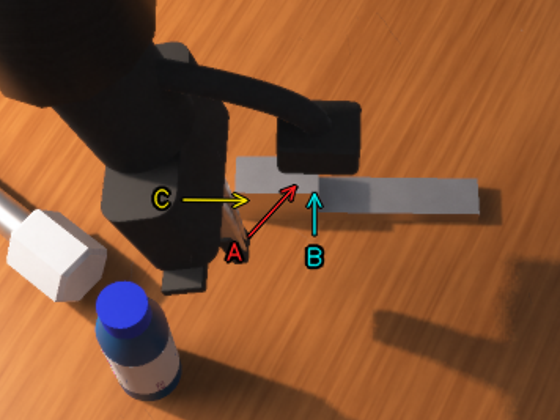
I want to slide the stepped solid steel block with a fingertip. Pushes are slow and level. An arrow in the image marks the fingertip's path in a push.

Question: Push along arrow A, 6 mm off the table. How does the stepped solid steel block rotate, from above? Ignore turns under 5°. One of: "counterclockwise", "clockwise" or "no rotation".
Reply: clockwise
